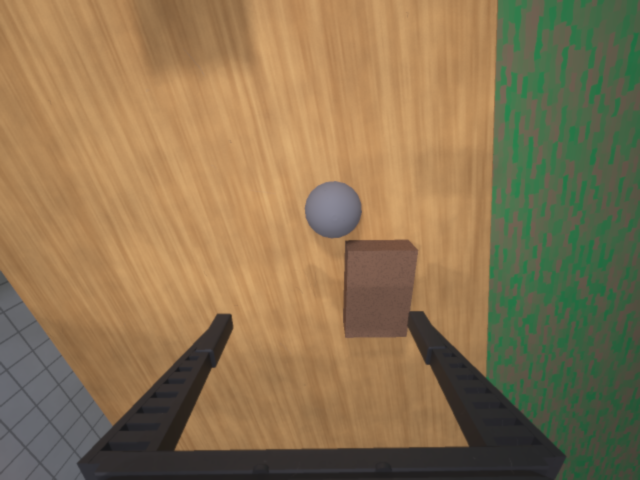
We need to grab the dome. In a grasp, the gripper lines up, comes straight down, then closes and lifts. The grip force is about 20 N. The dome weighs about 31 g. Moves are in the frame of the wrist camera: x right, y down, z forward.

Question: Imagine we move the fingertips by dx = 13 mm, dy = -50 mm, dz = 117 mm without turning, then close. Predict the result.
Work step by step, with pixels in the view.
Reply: Open fingertips: [283, 236] and [381, 235]
Their height above the table: 9 mm
Way in: clear.
The fingers overlap it by 11 mm from their tips.
They only catch its edge, so the first finger pushes it aside.
Answer: A finger catches its edge, and pushes it aside.
